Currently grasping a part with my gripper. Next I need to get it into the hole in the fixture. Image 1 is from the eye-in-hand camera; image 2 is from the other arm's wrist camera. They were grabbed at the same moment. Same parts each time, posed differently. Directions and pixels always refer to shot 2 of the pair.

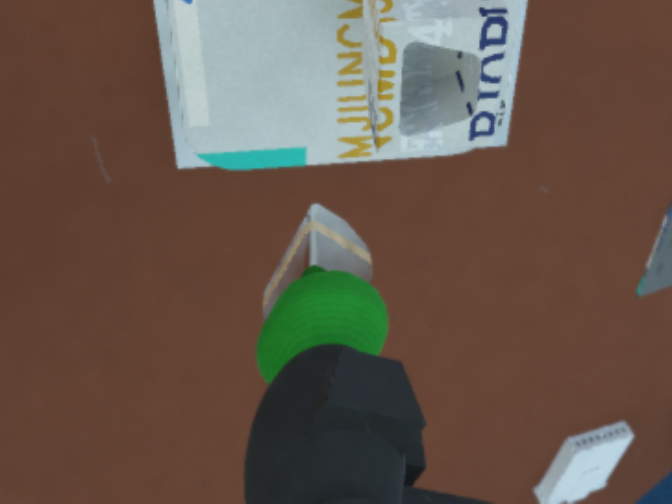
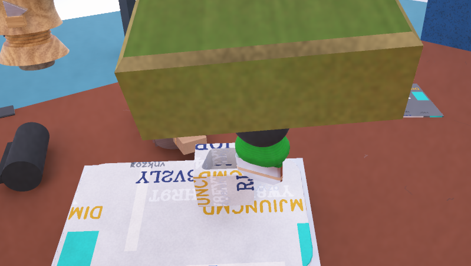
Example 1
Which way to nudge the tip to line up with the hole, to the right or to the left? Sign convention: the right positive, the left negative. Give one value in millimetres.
-14.5
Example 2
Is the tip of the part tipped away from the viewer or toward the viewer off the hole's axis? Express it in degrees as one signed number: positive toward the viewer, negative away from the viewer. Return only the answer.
-2

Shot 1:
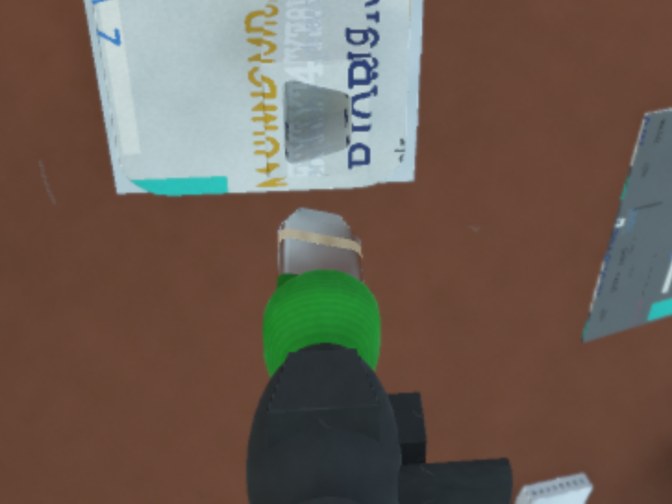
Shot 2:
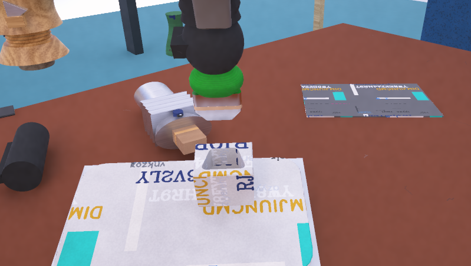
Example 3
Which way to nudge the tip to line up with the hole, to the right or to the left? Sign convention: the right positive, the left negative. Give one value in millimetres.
0.0
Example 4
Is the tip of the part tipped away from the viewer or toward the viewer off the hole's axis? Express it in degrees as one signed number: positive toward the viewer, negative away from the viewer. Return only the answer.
0

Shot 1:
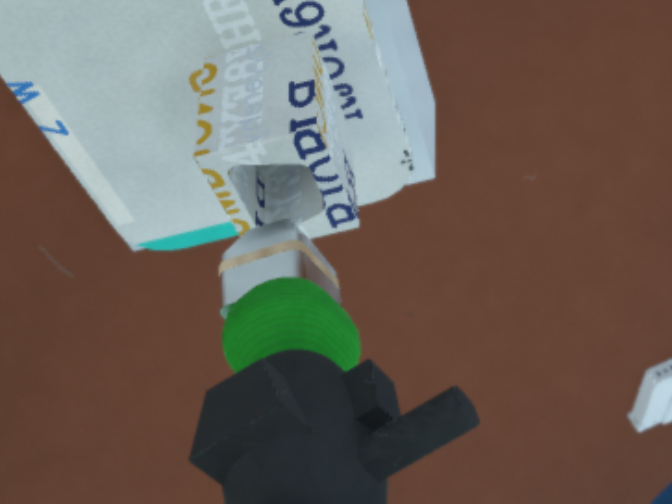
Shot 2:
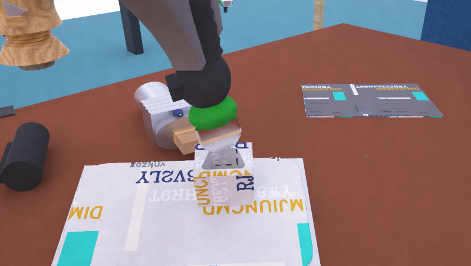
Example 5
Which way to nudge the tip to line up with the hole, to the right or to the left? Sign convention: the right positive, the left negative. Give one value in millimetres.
0.1
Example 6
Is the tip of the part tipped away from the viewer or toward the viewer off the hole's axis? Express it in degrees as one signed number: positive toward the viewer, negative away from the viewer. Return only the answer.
8

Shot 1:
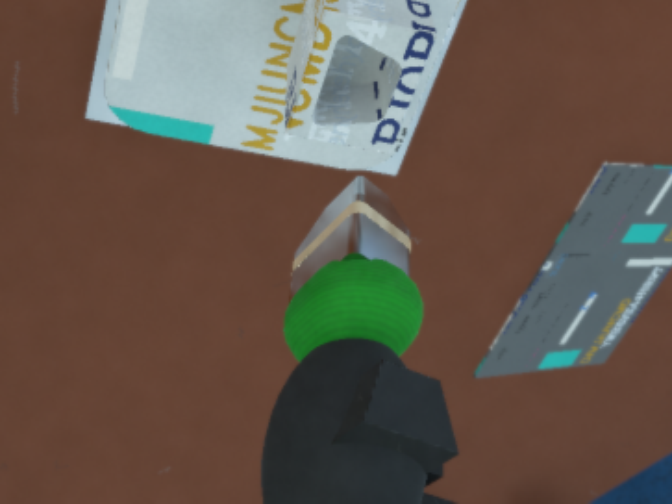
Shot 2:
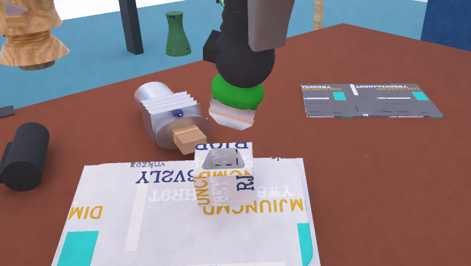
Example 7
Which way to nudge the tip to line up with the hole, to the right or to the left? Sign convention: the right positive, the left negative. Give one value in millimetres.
-3.9
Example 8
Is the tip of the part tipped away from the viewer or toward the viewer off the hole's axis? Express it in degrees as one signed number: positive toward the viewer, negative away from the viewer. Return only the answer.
-4

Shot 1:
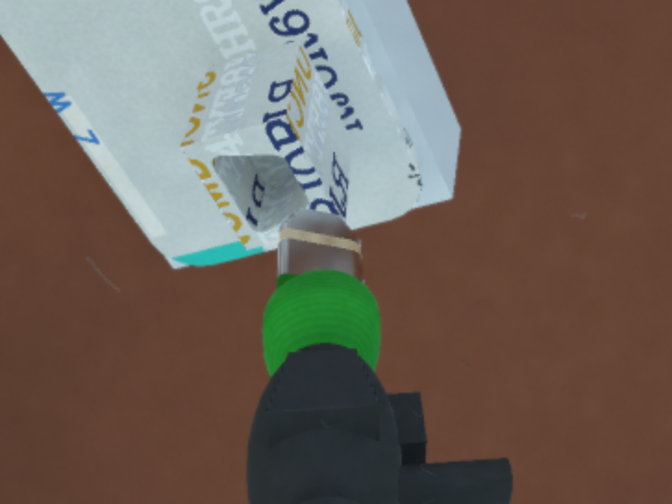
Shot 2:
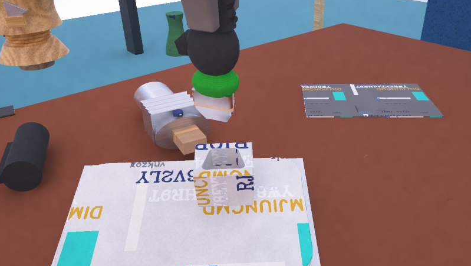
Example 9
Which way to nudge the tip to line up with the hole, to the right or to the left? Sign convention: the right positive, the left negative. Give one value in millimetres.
0.4
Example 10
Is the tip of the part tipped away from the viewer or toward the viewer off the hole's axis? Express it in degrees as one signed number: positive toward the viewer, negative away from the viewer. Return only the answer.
6

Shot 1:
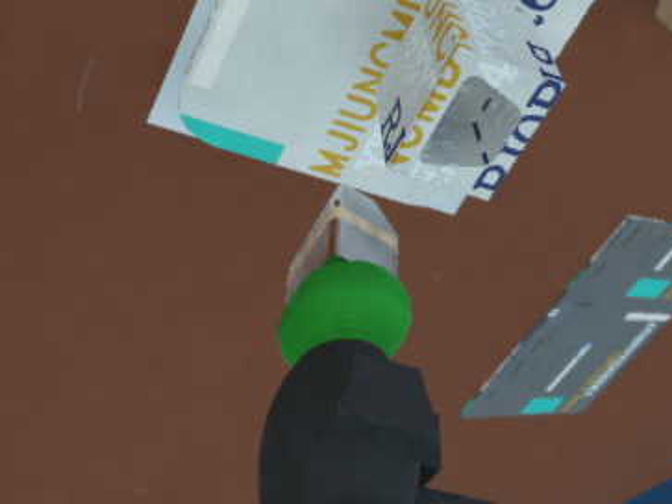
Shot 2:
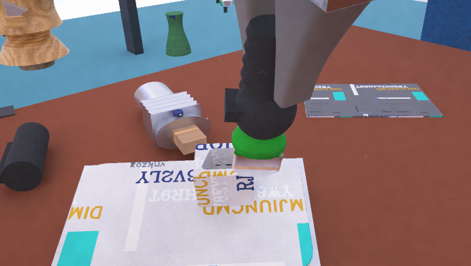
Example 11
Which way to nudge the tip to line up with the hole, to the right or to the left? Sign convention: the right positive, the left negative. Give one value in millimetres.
-10.3
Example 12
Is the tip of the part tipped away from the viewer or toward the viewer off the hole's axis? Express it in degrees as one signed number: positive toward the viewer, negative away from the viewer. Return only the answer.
-2
